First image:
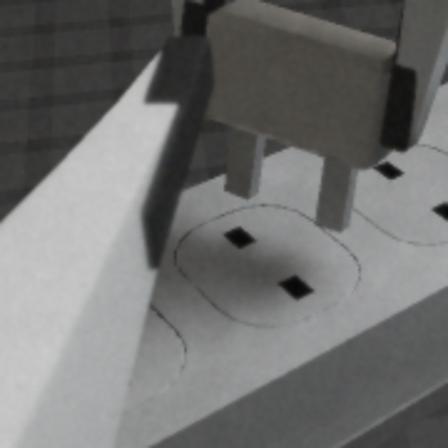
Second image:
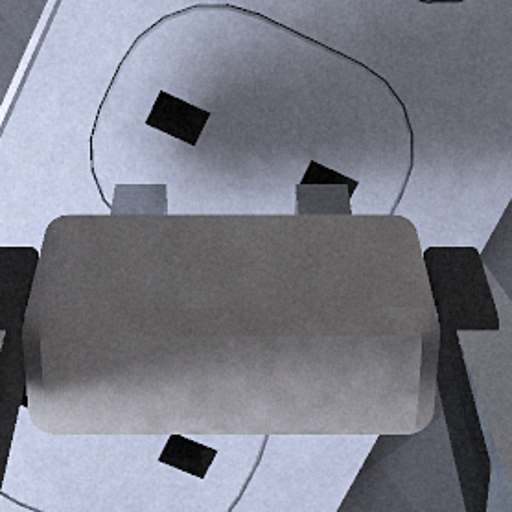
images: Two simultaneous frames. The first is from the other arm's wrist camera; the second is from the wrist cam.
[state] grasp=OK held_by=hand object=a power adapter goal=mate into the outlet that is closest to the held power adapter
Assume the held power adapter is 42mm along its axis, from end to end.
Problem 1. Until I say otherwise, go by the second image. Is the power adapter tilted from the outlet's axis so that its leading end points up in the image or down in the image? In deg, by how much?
Up, 10°
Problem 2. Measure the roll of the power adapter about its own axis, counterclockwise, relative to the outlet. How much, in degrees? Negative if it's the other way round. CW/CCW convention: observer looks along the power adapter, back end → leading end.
26
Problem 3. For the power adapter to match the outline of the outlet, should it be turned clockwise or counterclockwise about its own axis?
Clockwise
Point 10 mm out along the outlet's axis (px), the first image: [265, 224]
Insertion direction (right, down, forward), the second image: [-0.07, -0.33, 0.94]
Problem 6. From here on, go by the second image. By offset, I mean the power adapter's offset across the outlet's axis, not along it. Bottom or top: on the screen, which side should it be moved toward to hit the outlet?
top
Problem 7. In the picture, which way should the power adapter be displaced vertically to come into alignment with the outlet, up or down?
Up
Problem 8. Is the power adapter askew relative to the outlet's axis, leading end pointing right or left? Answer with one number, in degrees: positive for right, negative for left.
4
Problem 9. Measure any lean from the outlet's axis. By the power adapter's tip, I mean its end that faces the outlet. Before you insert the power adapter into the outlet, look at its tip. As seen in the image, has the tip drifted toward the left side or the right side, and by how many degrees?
The right side, 4 degrees
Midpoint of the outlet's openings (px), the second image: [253, 153]
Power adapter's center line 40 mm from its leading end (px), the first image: [310, 36]
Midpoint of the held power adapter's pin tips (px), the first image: [285, 210]
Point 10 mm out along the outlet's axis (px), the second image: [260, 172]
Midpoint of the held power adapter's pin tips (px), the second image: [231, 197]
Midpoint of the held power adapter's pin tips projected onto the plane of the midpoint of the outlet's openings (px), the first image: [287, 261]
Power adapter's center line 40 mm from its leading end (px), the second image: [231, 373]
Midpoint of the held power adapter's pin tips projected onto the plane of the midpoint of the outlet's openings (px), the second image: [223, 169]
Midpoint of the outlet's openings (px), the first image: [267, 261]
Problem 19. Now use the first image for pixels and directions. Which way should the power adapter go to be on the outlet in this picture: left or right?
left
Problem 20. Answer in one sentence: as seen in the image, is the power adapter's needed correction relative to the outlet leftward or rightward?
Its needed correction is leftward.
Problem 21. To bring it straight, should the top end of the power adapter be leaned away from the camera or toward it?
Lean it 6 degrees toward the camera.
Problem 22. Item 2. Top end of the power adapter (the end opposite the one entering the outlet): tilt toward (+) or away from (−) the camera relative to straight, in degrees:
-6°
